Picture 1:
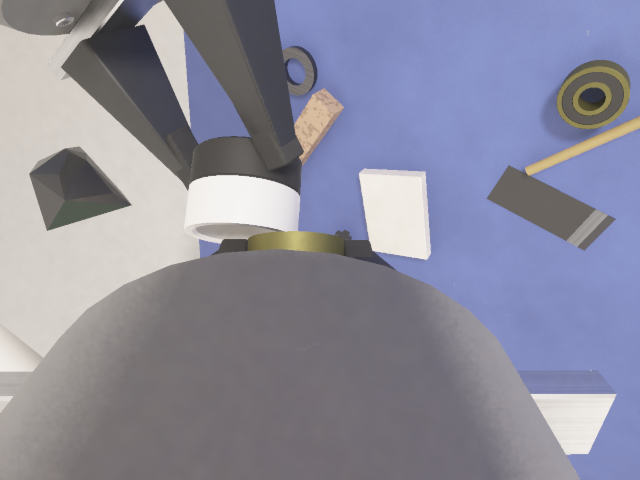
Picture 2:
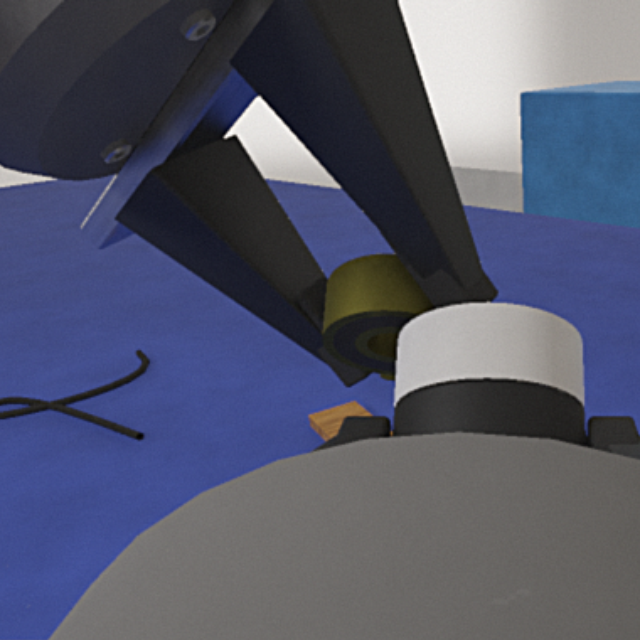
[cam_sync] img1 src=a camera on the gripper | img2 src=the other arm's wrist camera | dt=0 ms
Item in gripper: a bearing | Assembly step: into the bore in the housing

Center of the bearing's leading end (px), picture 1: (296, 241)
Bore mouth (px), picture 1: (241, 236)
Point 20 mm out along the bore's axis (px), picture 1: (235, 305)
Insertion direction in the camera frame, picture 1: [0.05, -0.98, 0.20]
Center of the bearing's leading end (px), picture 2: (393, 345)
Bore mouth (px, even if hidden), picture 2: (490, 346)
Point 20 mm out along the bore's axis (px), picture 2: (491, 249)
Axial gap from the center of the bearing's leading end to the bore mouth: 3 mm
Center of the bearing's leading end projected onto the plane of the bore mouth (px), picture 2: (392, 358)
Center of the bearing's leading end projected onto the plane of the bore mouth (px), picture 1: (296, 232)
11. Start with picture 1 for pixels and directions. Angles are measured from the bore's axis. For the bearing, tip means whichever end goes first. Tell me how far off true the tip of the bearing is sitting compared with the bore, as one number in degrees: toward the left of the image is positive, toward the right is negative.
3°
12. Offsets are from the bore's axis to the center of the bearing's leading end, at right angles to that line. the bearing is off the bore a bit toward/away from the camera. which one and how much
toward, 11 mm
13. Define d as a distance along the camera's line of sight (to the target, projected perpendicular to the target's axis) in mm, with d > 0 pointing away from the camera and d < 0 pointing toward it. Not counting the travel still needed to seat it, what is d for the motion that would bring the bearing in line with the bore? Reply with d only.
11
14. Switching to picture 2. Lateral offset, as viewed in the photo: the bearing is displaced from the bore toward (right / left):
Left
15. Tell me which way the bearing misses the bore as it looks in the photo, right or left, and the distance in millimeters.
Left, 17 millimeters
